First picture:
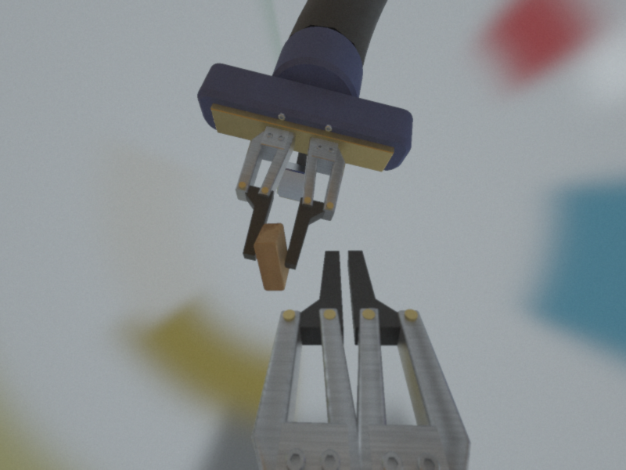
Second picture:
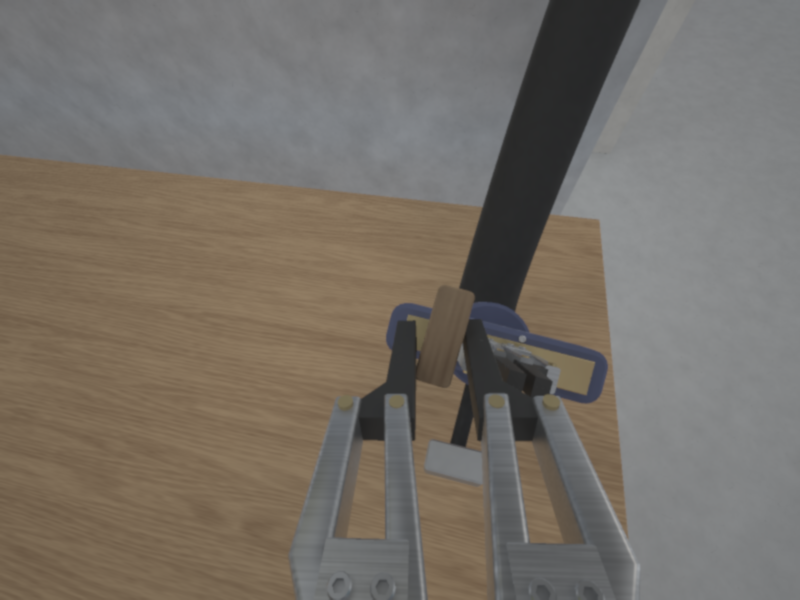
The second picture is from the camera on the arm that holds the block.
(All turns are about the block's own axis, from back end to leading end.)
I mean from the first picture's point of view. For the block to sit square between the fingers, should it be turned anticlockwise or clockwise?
Clockwise

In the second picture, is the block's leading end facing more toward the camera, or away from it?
Away

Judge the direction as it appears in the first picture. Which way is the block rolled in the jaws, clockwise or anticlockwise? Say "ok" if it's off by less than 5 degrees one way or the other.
Anticlockwise
